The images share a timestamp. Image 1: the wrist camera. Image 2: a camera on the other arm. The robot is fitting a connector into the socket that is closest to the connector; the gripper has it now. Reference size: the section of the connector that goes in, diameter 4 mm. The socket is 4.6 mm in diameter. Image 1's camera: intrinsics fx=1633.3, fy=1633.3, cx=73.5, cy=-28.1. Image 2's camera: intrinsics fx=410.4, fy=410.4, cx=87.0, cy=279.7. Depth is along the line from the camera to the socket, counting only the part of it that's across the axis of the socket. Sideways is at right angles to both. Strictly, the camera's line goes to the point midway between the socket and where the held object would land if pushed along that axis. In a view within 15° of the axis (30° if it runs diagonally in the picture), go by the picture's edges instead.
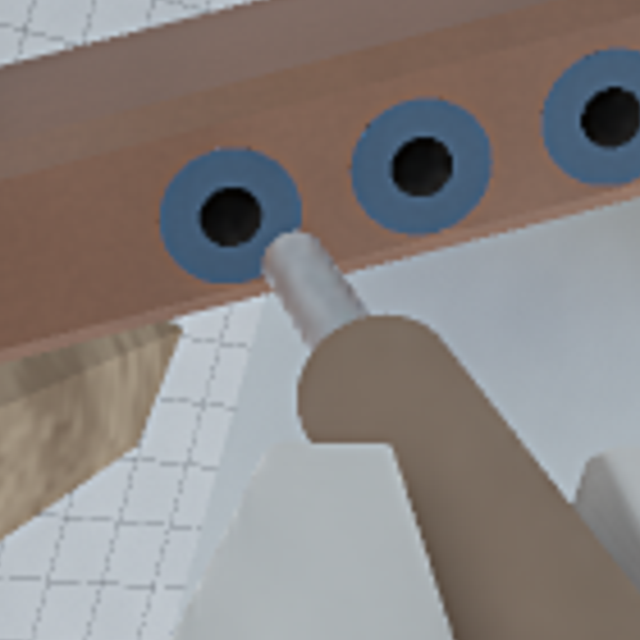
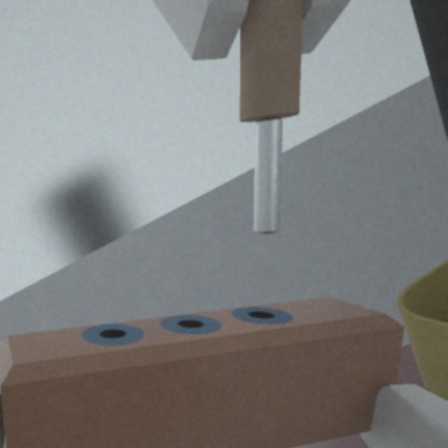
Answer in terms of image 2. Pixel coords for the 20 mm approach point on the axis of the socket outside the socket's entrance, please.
[267, 202]
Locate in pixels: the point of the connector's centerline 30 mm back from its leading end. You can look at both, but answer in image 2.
[270, 32]
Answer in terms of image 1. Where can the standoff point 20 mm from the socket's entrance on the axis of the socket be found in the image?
[286, 340]
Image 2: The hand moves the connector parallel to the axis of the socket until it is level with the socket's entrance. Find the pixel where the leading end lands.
[261, 320]
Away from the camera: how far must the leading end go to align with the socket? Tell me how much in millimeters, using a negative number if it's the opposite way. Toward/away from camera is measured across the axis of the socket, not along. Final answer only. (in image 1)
2.2
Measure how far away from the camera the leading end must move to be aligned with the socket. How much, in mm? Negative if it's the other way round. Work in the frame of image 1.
2.2
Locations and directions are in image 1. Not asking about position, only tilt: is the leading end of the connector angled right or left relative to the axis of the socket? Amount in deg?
left, 2 deg
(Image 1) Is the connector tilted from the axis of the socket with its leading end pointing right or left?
left
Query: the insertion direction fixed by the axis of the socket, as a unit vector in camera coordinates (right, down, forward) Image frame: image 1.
[-0.07, -0.22, 0.97]
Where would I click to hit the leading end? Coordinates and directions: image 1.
[292, 258]
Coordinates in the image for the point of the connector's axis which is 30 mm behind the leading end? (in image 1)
[458, 517]
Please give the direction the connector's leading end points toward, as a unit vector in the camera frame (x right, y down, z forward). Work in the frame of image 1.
[-0.11, -0.21, 0.97]
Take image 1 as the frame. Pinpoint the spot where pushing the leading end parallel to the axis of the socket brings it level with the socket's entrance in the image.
[248, 175]
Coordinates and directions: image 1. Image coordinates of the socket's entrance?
[230, 216]
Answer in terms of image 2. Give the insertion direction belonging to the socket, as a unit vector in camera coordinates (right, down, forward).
[0.04, 0.98, 0.22]
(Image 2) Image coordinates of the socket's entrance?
[261, 315]
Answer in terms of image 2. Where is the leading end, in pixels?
[266, 233]
